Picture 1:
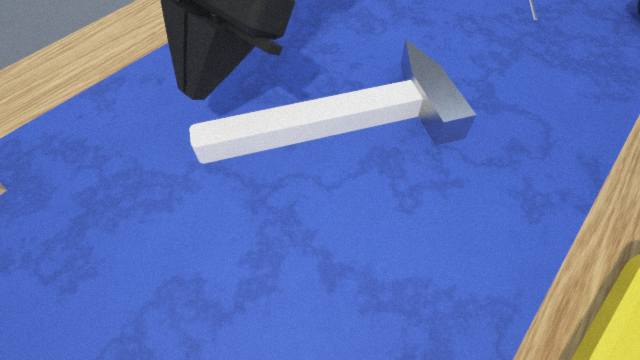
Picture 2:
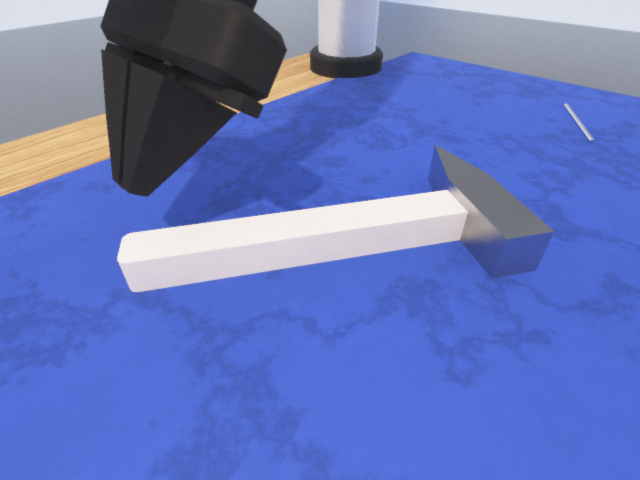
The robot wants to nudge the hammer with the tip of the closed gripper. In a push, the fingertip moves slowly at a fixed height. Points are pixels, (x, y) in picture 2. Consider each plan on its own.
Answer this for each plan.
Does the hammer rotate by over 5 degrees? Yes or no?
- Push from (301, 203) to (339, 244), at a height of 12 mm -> Yes
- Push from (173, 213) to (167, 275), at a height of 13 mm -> Yes
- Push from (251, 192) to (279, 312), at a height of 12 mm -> Yes
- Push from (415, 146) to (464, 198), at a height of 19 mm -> Yes
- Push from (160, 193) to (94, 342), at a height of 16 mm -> Yes
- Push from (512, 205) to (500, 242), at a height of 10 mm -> Yes
